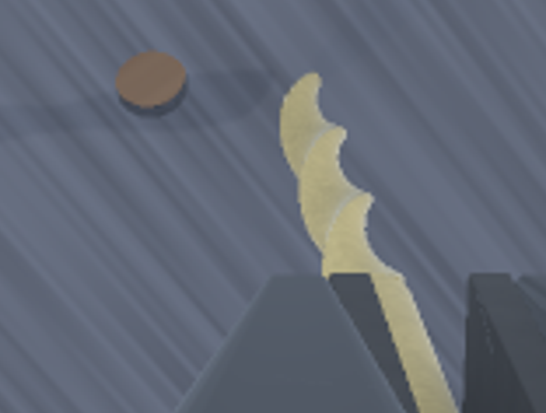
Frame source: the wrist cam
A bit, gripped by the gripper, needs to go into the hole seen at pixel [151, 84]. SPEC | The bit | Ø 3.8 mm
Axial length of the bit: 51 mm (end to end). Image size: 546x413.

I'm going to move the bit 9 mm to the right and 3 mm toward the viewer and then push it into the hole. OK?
Not yet. That move goes the wrong way. Tilt the bit's rear end 8 deg away from the viewer, pivoting on its leading end. Move the bit 9 mm to the left and 3 mm toward the viewer. Then guide it straight in.

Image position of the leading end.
(300, 97)

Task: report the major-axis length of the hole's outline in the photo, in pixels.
74 px

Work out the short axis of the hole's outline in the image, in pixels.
66 px

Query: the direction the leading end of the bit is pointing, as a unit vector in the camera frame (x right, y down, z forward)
[0.00, -0.18, 0.98]

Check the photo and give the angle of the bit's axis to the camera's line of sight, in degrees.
21 deg

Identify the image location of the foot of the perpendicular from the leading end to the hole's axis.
(153, 96)
